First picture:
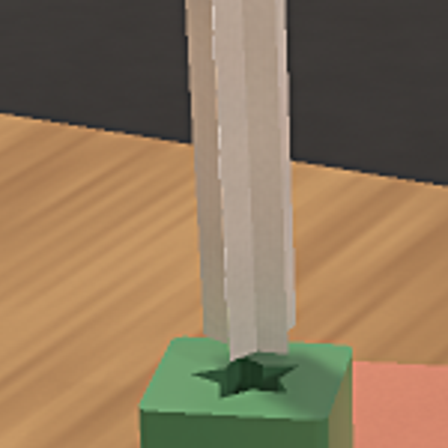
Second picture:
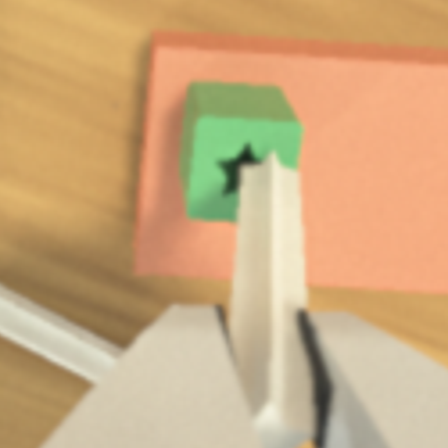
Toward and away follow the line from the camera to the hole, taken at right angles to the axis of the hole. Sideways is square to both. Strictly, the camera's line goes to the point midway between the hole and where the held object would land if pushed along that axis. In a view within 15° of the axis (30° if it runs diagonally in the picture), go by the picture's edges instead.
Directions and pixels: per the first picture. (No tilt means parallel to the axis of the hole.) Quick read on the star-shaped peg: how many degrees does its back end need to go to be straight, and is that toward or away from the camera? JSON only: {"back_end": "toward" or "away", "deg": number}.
{"back_end": "away", "deg": 8}
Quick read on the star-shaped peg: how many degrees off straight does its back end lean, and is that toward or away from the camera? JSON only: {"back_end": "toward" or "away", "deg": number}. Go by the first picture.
{"back_end": "toward", "deg": 8}
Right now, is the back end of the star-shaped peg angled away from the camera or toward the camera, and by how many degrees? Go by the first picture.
Toward the camera, 8 degrees
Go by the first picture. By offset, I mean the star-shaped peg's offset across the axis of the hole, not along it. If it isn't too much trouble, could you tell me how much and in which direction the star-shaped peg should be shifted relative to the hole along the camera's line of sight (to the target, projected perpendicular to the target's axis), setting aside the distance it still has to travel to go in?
3.9 mm toward the camera
